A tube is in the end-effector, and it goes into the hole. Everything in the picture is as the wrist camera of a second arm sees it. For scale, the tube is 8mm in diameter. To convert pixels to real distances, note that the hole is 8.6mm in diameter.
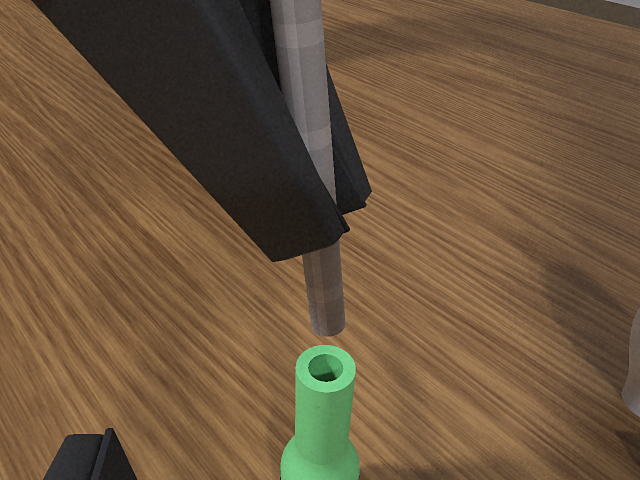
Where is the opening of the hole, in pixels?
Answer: (325, 367)

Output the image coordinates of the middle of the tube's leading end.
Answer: (328, 324)

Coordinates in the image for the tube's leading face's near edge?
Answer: (327, 336)

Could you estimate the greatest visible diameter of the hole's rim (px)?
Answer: 35 px

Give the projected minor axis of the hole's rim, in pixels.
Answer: 27 px

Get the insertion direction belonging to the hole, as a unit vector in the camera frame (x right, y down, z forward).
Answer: [-0.03, 0.79, 0.61]

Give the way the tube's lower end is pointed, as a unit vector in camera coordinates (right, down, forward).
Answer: [0.08, 0.81, 0.58]

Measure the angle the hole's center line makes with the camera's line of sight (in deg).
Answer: 40°

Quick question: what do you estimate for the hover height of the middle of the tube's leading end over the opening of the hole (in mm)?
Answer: 15 mm

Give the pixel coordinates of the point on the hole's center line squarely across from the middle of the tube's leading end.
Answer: (328, 324)

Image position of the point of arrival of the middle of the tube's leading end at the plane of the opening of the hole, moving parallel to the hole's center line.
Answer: (325, 367)

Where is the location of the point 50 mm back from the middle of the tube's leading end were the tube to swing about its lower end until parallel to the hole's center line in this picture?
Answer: (339, 122)

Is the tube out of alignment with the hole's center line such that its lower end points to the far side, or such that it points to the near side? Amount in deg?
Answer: near side, 1°

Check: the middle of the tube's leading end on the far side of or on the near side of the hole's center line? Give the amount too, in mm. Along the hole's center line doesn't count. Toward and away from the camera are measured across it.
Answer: 0 mm
